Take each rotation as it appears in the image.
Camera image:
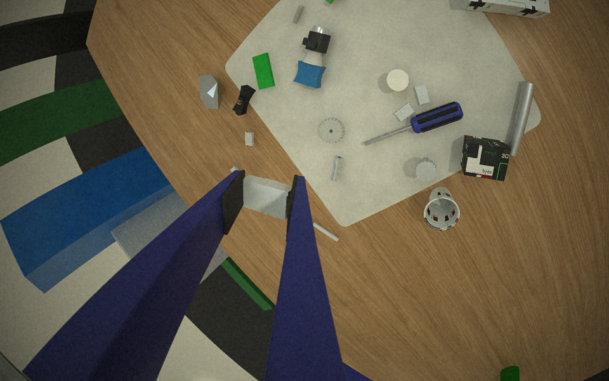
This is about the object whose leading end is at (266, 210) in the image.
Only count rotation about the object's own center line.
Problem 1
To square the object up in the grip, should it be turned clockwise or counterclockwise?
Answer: Counterclockwise
